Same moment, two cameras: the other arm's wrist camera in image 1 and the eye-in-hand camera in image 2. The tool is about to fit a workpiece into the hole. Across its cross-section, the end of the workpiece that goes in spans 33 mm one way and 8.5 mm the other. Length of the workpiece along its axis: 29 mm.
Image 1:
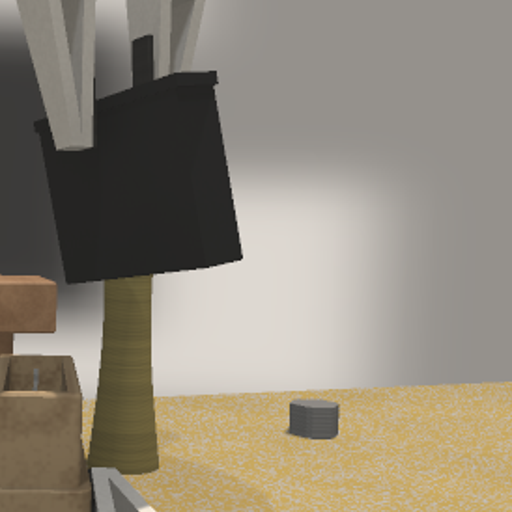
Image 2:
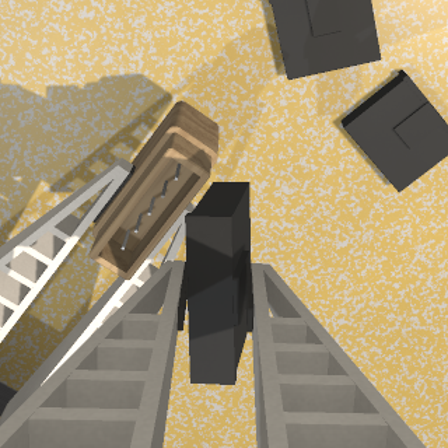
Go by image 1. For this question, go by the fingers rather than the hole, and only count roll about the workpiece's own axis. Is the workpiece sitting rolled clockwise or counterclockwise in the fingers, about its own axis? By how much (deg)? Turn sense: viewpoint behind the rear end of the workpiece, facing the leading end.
counterclockwise, 4°
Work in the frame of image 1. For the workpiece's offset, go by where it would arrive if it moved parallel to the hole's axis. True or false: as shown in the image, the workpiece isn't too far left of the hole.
True
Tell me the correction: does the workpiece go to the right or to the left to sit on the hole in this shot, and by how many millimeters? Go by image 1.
To the left, 17 millimeters
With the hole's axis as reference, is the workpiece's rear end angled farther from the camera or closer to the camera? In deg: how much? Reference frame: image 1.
0°
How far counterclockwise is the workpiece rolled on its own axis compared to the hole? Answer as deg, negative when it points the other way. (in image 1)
38
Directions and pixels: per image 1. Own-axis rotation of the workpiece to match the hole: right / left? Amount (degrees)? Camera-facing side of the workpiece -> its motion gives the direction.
left, 38°
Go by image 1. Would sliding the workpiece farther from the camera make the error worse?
Yes
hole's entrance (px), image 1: (35, 371)
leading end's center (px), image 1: (149, 273)
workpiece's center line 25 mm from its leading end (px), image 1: (122, 122)
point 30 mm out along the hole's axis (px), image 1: (40, 174)
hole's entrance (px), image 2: (148, 216)
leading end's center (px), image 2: (233, 249)
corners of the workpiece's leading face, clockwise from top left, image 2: (213, 181), (249, 182), (252, 316), (216, 315)
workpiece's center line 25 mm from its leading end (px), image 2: (214, 293)
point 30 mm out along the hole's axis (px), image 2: (132, 278)
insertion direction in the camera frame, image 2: [-0.04, -0.29, 0.96]
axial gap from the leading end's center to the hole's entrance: 15 mm
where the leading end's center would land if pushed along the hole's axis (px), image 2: (233, 221)
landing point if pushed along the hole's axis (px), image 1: (146, 363)
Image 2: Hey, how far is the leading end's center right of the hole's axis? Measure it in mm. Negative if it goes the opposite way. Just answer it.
21
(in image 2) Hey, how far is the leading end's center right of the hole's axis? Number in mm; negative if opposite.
21
